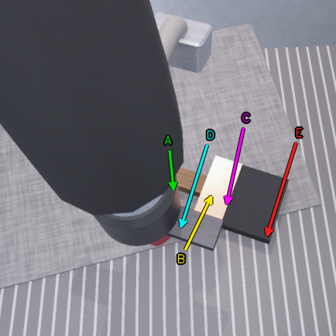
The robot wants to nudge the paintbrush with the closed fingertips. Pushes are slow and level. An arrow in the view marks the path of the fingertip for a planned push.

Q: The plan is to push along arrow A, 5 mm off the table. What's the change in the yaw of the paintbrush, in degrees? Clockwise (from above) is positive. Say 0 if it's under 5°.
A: -21
